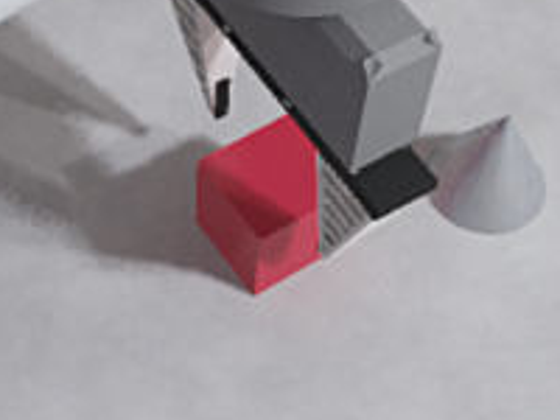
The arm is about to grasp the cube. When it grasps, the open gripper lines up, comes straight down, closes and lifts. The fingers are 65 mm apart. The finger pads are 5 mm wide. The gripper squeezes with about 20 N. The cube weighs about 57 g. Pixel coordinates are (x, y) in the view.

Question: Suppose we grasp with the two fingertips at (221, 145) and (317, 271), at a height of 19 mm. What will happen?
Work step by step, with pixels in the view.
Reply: Way in: clear.
The fingers overlap it by 21 mm from their tips.
Width at the pads: 39 mm
Once gripped, the pads press on it head-on.
Weight: about 57 g
Center of mass: (270, 205), 1 mm horizontally from the middle of where it's gripped
The pads can hold that.
Answer: It's held firmly, and lifts cleanly.
